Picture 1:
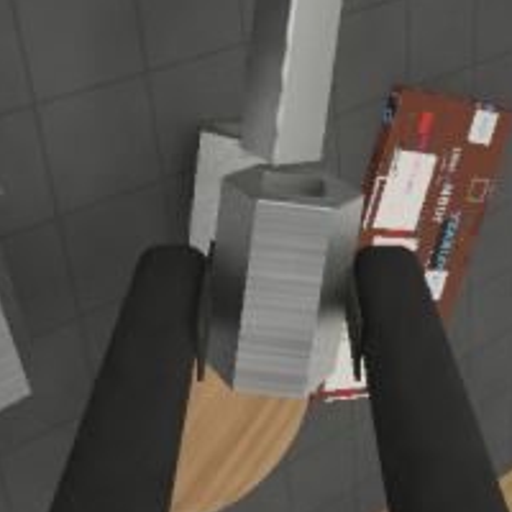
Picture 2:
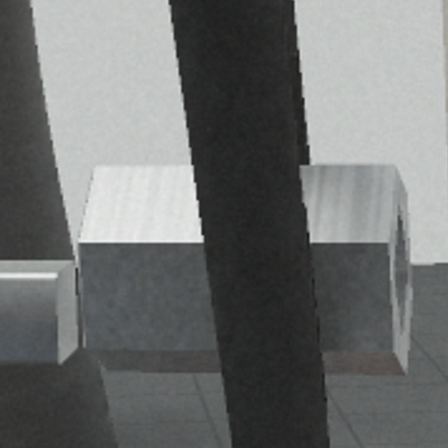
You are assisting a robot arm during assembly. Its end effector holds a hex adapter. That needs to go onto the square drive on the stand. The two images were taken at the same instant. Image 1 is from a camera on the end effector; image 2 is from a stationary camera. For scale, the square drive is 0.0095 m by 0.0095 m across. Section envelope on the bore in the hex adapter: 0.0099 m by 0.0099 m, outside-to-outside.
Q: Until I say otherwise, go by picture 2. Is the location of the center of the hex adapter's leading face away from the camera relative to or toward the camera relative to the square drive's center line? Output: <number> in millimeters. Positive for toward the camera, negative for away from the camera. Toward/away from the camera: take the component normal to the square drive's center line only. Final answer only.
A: 0.8
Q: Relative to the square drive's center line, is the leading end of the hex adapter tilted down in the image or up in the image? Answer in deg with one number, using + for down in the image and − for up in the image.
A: 0
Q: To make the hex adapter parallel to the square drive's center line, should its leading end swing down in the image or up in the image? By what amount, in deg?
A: 0°
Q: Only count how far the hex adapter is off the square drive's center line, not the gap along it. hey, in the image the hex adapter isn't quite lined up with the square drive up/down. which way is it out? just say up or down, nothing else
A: up
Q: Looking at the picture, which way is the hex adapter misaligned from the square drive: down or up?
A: Up
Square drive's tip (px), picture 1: [279, 153]
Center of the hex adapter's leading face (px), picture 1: [293, 184]
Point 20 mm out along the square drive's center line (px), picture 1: [265, 270]
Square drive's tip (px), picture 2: [67, 311]
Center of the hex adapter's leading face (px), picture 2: [99, 269]
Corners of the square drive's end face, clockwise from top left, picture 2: [55, 273], [74, 258], [78, 347], [59, 365]
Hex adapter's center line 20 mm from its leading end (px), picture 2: [291, 270]
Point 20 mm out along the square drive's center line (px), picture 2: [258, 311]
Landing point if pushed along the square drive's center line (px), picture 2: [65, 269]
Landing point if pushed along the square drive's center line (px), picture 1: [296, 161]
